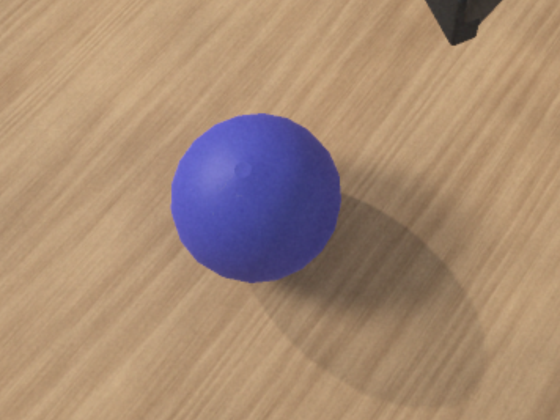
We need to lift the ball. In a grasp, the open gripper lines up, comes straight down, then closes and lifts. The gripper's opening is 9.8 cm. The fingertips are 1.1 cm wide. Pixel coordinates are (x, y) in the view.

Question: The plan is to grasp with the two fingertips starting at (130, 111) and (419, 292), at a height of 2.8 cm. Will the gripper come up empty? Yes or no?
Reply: No
